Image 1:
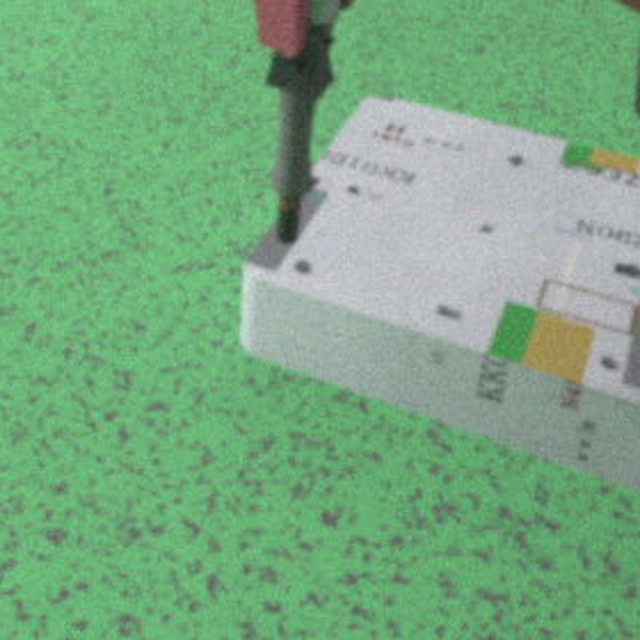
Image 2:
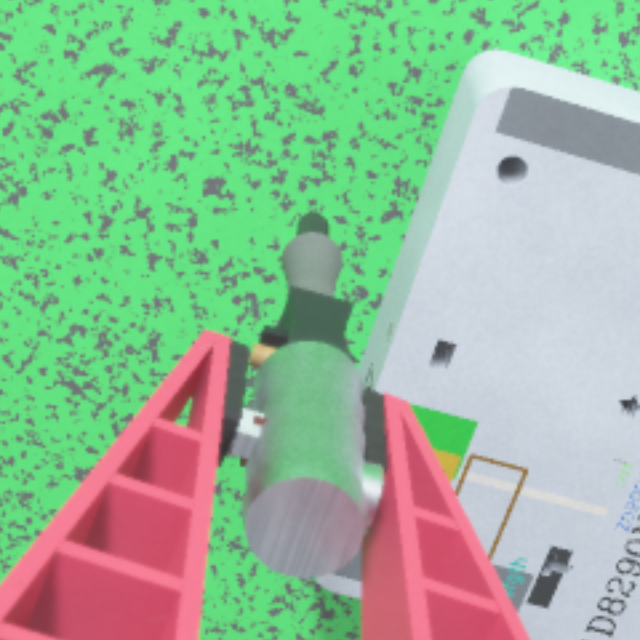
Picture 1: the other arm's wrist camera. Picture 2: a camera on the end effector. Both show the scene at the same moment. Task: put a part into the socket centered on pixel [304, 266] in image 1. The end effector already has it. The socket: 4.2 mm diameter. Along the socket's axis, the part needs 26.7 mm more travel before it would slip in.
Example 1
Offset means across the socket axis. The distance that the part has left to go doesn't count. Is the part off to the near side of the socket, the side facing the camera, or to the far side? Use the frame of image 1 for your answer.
near
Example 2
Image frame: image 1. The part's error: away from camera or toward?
Toward the camera.
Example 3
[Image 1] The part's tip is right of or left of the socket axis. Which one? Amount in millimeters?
3.4 mm left
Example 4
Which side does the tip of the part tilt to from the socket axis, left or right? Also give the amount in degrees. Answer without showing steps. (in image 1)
0.6 degrees left
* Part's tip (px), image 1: (287, 237)
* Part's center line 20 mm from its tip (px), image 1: (295, 135)
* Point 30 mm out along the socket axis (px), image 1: (313, 136)
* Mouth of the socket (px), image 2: (512, 170)
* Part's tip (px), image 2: (313, 226)
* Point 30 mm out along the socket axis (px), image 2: (542, 253)
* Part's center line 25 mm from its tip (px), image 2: (310, 314)
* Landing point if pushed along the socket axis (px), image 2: (312, 156)
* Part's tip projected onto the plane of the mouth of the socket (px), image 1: (279, 362)
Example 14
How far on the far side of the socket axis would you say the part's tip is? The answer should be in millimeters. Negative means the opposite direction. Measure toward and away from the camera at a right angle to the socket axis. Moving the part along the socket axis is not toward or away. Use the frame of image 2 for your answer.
-7.5
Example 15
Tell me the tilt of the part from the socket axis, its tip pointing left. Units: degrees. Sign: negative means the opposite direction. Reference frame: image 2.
-0.8
